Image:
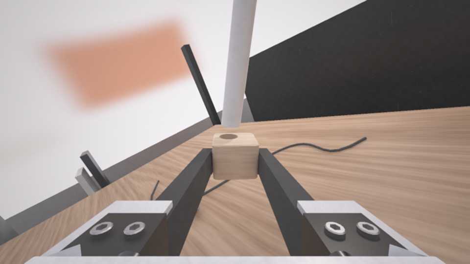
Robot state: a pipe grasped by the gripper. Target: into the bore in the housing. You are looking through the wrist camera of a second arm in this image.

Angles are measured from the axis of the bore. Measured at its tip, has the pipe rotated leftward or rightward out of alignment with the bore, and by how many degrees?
Leftward, 6.1°
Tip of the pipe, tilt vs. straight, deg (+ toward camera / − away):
-3.2°
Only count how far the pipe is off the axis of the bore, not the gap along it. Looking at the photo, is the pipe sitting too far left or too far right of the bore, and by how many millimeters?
Too far right, 2 mm
